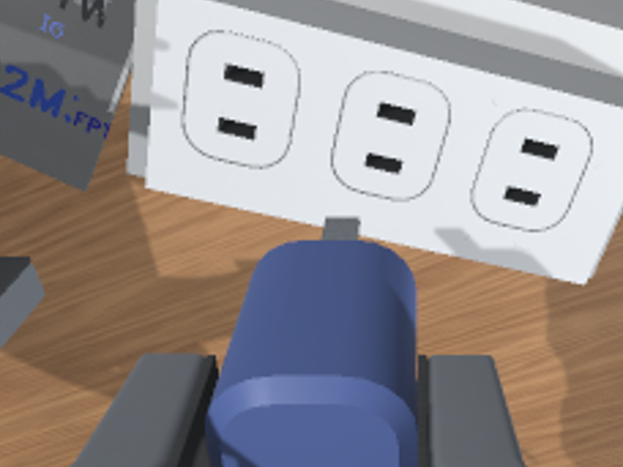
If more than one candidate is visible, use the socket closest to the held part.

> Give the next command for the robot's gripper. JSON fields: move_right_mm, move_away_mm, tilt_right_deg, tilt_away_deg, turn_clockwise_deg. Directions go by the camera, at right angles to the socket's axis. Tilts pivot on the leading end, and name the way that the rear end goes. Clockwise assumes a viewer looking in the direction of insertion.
{"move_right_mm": 6.6, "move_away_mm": -5.6, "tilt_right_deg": 0, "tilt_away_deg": 2, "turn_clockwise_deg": 14}
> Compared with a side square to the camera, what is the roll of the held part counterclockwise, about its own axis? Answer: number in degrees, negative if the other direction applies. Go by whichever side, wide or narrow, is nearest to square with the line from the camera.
10
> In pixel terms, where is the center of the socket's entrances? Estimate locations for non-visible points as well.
[389, 139]
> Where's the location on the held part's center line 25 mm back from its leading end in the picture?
[333, 326]
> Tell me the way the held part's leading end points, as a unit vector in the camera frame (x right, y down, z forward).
[-0.02, -0.54, 0.84]
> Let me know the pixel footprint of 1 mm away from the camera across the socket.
4.0
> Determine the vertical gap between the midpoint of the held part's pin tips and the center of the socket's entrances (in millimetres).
40.3 mm
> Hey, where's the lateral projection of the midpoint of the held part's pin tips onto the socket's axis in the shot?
[382, 228]
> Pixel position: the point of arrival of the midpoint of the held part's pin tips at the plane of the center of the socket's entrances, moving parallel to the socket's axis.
[358, 157]
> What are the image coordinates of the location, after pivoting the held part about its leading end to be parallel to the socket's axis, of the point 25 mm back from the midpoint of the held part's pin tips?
[332, 330]
